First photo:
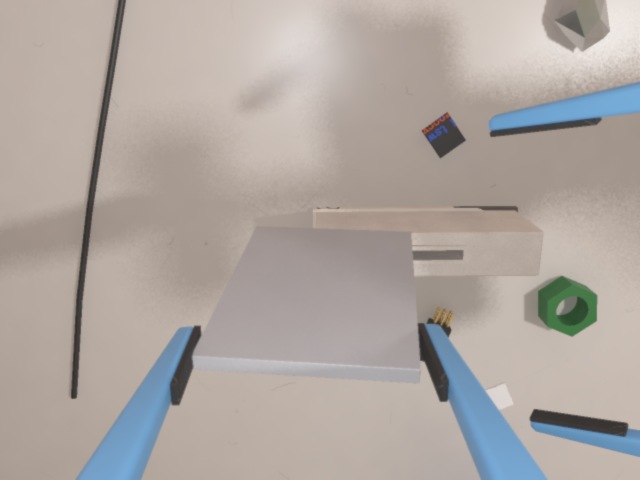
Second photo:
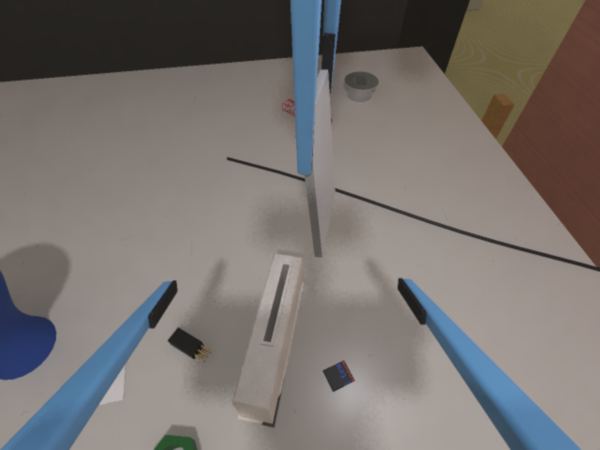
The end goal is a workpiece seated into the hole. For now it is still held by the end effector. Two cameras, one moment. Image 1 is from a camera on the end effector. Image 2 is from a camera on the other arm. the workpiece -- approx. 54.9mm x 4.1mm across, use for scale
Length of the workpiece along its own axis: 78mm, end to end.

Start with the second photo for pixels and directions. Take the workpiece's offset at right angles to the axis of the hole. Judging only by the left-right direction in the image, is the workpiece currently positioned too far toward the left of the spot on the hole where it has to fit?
No
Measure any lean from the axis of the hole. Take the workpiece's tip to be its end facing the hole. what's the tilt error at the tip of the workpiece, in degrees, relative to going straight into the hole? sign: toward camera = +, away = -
+9°
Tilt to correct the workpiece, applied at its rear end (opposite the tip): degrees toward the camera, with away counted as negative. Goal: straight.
9°
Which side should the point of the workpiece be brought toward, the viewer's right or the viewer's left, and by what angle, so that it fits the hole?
The viewer's left, 7°
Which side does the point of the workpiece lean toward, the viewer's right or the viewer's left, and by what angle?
The viewer's right, 7°
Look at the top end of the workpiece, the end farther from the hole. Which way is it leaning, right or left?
Left
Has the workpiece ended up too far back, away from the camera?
Yes
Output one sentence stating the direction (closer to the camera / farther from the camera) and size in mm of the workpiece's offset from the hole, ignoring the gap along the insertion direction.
The workpiece is 27 mm farther from the camera.
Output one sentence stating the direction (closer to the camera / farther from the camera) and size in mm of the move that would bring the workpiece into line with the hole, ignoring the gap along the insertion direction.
Move it 27 mm closer to the camera.
